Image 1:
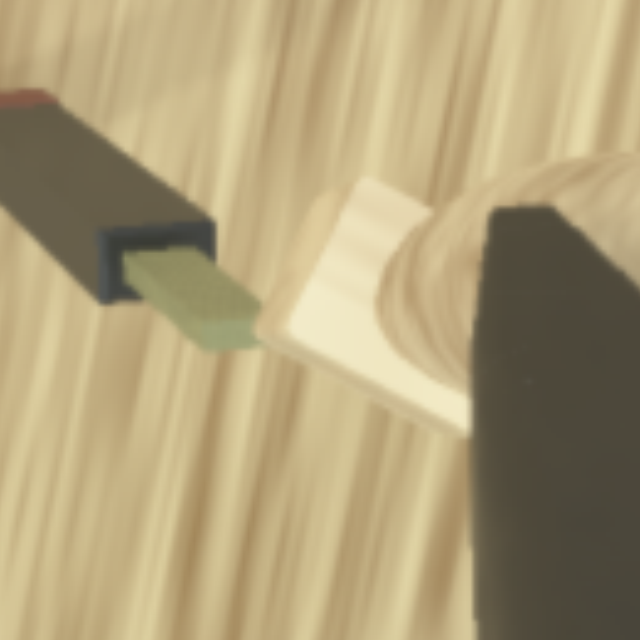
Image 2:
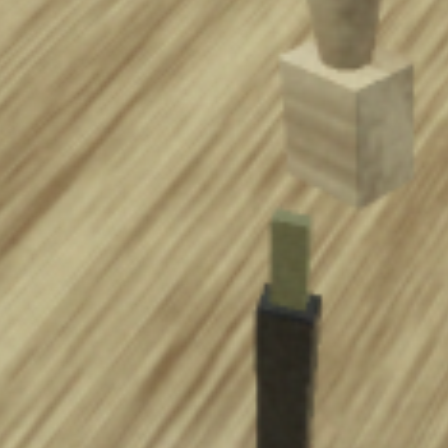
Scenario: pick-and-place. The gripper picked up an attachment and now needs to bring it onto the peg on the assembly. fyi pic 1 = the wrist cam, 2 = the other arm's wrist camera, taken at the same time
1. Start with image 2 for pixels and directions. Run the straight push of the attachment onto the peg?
No. Swing the attachment's tail end 6° to the right and 17° nearer to the camera, pivoting on its leading end. Twist it 32° anticlockwise, as seen from its tail end. Move the attachment 8 mm to the left and 1 mm nearer to the camera. Then guide it straight on.
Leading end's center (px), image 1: [381, 313]
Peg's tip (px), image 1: [242, 334]
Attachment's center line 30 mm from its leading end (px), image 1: [469, 305]
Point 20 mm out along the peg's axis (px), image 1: [335, 414]
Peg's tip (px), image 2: [291, 217]
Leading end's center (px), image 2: [350, 176]
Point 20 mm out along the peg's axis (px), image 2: [295, 121]
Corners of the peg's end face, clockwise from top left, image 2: [274, 207], [312, 216], [309, 227], [270, 218]
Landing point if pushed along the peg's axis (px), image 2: [346, 213]
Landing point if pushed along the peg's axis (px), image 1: [340, 284]
